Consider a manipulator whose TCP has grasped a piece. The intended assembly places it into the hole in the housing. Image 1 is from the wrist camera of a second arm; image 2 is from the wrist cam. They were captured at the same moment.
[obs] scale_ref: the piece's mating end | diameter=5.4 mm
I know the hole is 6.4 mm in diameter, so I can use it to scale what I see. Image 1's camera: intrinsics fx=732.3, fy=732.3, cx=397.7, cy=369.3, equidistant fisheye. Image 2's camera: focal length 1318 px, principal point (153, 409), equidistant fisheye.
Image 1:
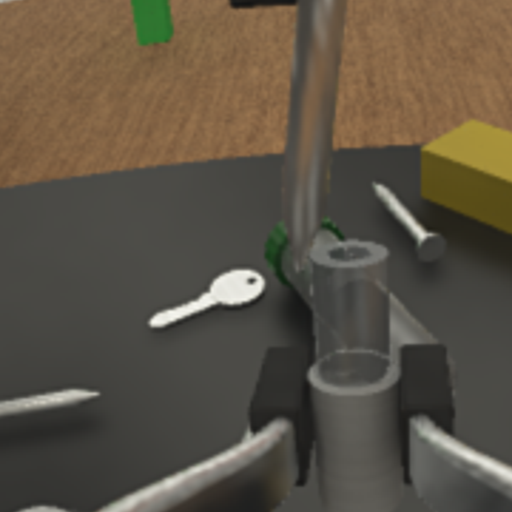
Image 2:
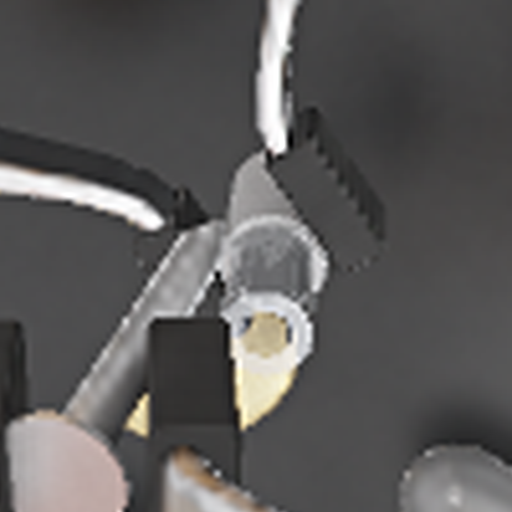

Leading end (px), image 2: (217, 222)
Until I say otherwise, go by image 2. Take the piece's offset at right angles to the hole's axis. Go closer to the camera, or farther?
Farther.
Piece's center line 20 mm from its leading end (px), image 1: (311, 113)
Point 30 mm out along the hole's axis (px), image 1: (341, 46)
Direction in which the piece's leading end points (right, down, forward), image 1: [-0.13, 0.82, 0.56]
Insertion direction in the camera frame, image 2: [0.12, -0.53, 0.84]
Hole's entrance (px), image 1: (349, 253)
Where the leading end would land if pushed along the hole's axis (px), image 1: (301, 299)
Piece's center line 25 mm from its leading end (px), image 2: (154, 324)
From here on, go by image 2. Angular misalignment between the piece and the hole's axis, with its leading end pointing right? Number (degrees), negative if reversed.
10
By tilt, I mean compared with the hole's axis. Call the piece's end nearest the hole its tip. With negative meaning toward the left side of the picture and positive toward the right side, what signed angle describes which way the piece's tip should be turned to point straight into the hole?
-10°
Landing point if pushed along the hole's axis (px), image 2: (220, 208)
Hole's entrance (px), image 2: (265, 334)
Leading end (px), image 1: (299, 270)
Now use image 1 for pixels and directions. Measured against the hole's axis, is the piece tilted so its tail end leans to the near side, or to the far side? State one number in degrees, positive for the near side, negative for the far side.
6
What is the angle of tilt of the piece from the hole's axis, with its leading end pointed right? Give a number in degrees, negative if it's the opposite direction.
-7
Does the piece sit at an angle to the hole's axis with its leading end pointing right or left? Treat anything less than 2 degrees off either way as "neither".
Left
